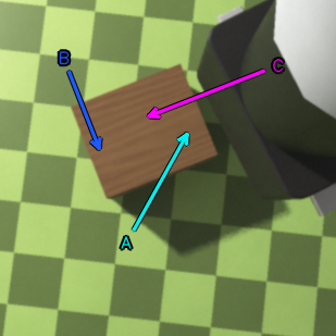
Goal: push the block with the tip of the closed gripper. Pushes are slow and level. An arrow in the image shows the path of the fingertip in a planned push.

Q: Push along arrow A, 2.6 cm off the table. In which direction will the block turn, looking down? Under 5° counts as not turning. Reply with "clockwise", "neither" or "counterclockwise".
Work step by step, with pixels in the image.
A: The push goes from (134, 229) to (186, 134).
In the image, it goes mostly up.
The center of mass is at (144, 134).
The push's line passes right of the center of mass.
Pushing up, right of the center of mass, turns it counterclockwise.
Answer: counterclockwise
